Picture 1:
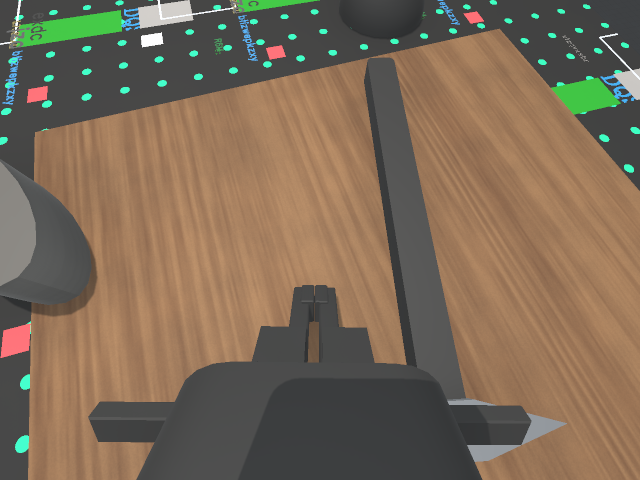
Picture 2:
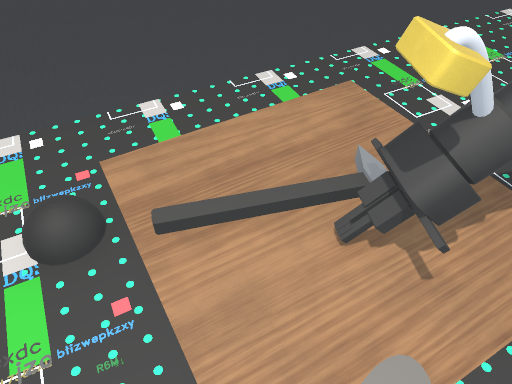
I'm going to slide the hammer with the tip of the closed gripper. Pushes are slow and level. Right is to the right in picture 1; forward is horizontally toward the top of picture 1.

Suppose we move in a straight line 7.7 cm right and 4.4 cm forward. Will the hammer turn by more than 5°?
Yes.
